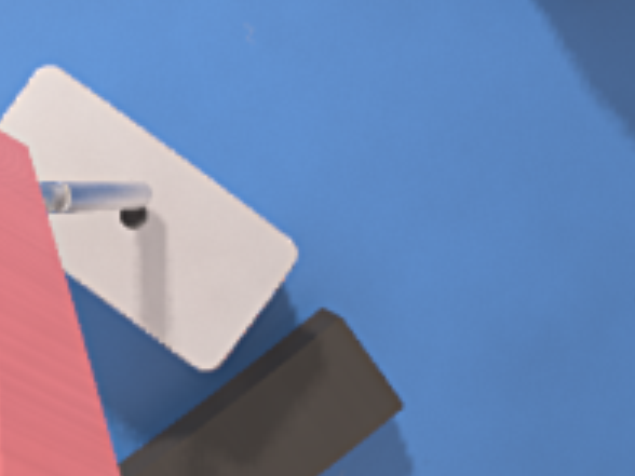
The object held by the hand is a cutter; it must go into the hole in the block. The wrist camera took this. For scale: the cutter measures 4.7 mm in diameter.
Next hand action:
Swing the cutter's tail end 27° right, pivoting on its leading end. Shift the cutter 1.0 mm left and 3.7 mm down in the image. Then guide it straight in.
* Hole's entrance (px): (133, 215)
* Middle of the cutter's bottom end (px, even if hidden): (140, 194)
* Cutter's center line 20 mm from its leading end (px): (86, 196)
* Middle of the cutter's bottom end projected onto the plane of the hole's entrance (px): (139, 193)
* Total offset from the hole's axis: 3.8 mm
